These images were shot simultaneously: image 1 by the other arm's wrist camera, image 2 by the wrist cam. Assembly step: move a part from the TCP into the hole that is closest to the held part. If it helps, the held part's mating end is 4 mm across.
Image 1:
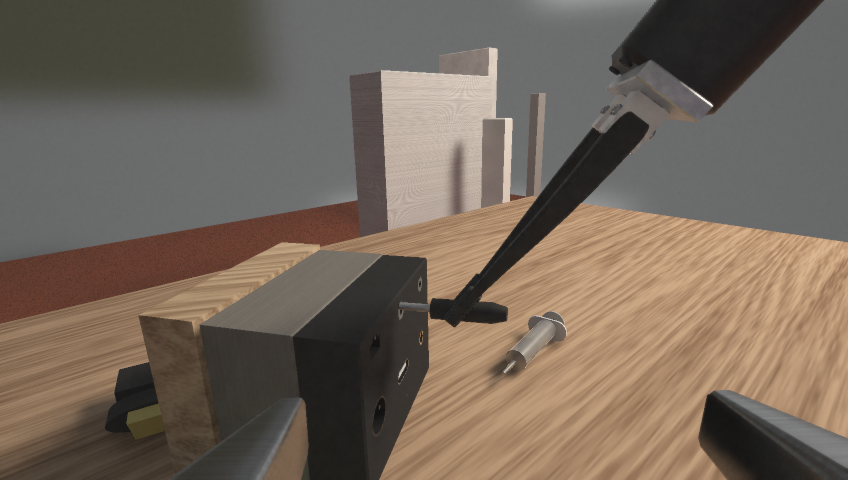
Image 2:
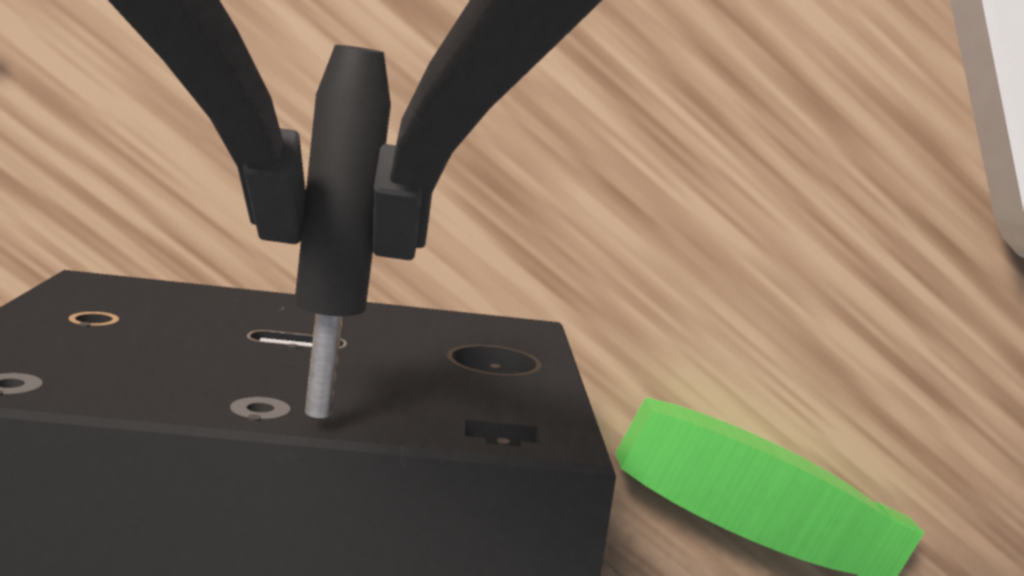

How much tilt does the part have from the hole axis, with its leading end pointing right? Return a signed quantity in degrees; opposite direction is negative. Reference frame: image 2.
-1
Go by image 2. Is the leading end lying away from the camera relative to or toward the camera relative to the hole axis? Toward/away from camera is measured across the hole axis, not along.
toward
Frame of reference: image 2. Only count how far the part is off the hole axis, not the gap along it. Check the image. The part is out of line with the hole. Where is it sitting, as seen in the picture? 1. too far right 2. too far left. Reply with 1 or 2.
1
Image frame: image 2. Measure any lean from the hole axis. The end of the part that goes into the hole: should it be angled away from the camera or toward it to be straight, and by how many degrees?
Toward the camera, 2°
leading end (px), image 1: [399, 305]
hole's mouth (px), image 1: [400, 310]
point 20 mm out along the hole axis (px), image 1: [436, 314]
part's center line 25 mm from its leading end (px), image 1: [445, 309]
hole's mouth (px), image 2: [260, 407]
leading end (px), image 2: [317, 416]
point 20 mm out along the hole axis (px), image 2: [268, 287]
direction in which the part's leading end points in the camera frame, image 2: [-0.15, 0.95, 0.26]
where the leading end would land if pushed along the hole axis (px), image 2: [316, 432]
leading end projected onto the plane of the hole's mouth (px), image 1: [394, 305]
